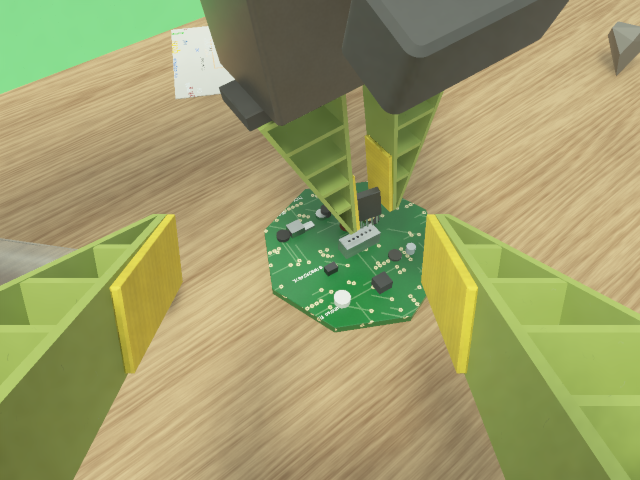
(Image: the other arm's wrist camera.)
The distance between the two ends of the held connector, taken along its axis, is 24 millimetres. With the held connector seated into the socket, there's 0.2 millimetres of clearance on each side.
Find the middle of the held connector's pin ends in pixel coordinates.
(365, 227)
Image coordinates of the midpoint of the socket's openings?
(359, 235)
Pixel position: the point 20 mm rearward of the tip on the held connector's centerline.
(362, 200)
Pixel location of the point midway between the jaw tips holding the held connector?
(364, 209)
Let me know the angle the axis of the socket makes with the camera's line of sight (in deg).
38.5°
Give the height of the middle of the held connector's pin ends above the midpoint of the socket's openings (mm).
7.8 mm
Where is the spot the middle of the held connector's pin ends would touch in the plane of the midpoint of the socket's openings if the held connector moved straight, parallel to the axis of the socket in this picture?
(363, 236)
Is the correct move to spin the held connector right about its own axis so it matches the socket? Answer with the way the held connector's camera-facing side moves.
Yes
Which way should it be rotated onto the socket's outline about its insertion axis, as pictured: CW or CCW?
CCW
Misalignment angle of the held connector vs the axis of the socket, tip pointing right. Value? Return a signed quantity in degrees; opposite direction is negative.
7.2
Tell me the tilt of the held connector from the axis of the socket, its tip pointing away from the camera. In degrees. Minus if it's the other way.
2.3
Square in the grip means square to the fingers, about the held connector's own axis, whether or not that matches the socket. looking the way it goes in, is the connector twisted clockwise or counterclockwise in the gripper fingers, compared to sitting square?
clockwise
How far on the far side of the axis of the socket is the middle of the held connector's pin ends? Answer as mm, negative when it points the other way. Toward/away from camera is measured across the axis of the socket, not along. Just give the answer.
-0.5
